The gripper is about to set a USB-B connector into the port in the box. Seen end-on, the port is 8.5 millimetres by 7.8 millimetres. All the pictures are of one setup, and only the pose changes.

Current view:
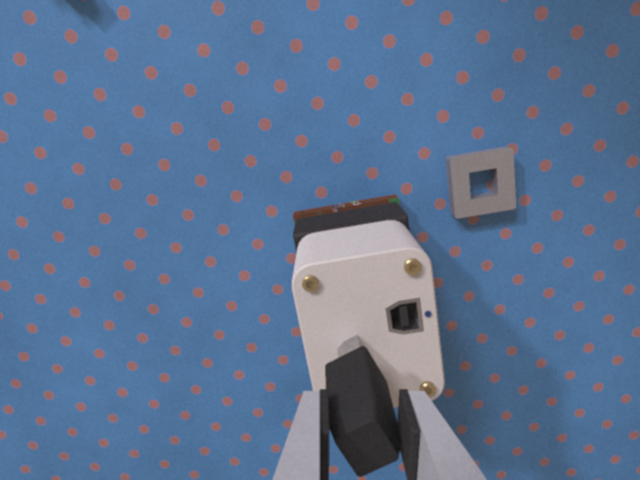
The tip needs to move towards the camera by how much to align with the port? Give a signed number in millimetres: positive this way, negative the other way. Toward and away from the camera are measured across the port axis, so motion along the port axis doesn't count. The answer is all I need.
6
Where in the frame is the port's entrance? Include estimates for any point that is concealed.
(404, 317)
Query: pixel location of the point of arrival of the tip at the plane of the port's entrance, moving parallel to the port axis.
(352, 350)

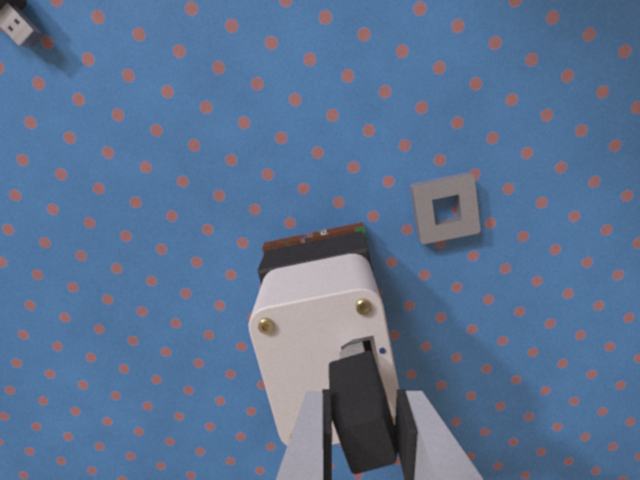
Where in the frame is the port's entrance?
(359, 354)
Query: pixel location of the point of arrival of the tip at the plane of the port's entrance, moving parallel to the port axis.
(353, 355)
